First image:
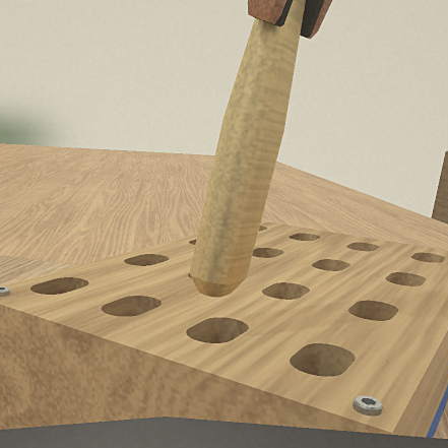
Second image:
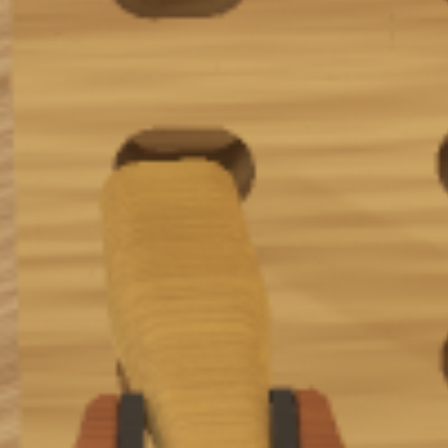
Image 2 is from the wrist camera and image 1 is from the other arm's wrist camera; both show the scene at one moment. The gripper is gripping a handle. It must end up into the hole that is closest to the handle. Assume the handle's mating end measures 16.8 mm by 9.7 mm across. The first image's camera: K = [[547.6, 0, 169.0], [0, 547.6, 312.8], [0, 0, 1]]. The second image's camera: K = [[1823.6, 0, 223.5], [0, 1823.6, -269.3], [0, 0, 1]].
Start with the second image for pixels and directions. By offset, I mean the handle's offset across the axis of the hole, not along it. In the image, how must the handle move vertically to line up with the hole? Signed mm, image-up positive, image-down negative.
-0.6 mm

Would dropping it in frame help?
Yes

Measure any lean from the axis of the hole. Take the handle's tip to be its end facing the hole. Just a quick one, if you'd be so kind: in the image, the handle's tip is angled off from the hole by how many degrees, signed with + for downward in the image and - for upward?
-7°

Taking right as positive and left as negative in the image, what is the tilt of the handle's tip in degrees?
-5°

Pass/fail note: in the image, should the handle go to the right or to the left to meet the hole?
To the right

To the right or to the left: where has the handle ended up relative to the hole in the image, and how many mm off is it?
To the left, 2.1 mm
